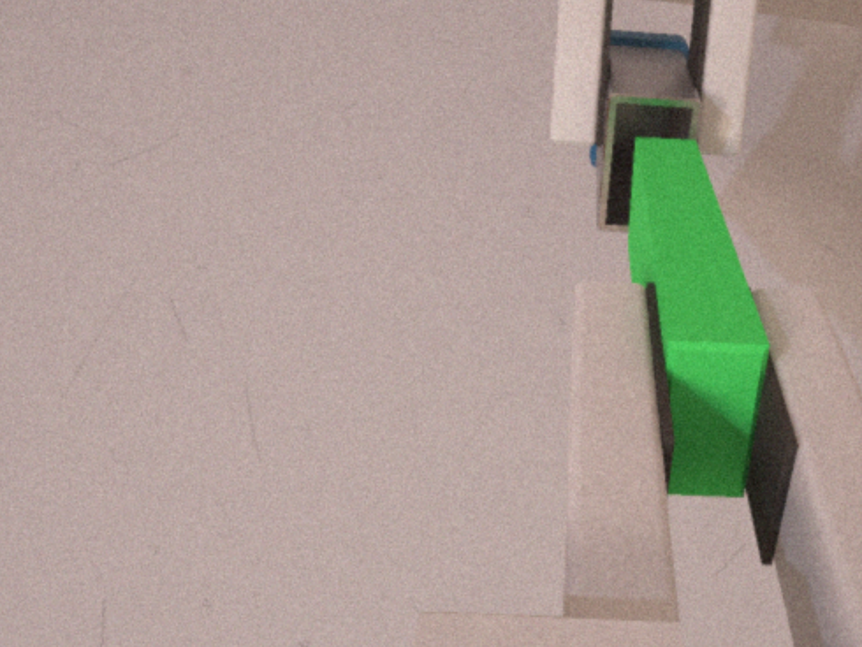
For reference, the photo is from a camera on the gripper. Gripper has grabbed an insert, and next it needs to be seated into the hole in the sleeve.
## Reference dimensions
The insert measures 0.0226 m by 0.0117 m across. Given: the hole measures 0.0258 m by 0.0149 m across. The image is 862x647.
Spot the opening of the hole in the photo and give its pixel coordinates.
(647, 168)
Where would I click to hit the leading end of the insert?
(660, 192)
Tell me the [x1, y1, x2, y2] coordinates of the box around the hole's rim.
[604, 102, 693, 229]
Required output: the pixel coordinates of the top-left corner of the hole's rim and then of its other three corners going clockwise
(616, 102), (693, 108), (675, 229), (604, 224)
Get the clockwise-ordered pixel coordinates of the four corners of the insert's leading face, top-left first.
(639, 140), (690, 142), (680, 241), (631, 239)
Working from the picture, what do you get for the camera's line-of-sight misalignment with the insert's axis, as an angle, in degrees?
20.3 degrees
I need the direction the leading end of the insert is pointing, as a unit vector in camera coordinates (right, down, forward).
[0.01, -0.49, 0.87]
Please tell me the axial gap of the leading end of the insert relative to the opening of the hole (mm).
2 mm
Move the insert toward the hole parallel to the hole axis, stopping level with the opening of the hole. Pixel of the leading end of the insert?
(659, 188)
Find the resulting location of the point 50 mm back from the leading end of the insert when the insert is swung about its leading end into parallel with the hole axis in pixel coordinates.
(681, 315)
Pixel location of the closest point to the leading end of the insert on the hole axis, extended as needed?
(648, 172)
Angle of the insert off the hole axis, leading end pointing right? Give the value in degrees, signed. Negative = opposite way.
-0.7
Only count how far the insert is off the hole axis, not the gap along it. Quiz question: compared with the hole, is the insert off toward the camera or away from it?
Away from it
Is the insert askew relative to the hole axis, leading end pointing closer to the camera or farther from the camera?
Farther
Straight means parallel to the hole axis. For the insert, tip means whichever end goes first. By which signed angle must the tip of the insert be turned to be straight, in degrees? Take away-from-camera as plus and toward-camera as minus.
-2.2°
